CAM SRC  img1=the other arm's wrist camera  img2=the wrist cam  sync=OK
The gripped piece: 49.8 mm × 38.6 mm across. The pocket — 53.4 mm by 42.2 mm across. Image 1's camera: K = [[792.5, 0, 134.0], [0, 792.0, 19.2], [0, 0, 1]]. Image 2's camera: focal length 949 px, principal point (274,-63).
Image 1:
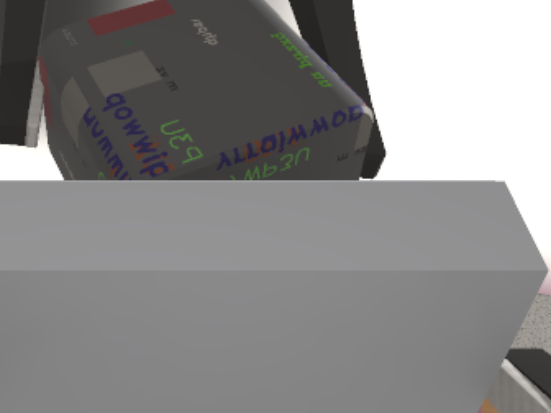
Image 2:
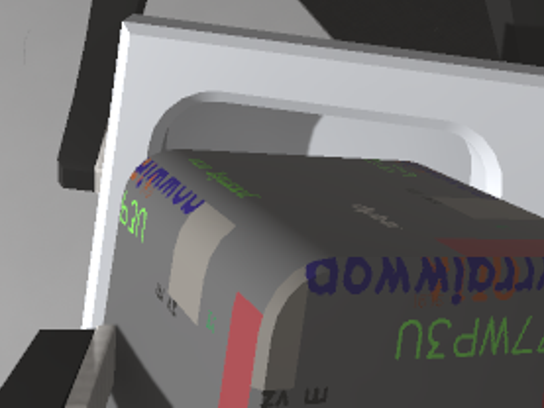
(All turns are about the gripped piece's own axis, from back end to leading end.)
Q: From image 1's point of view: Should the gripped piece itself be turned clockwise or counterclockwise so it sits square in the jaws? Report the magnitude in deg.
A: clockwise, 9 degrees
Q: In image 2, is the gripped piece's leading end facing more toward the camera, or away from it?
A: away
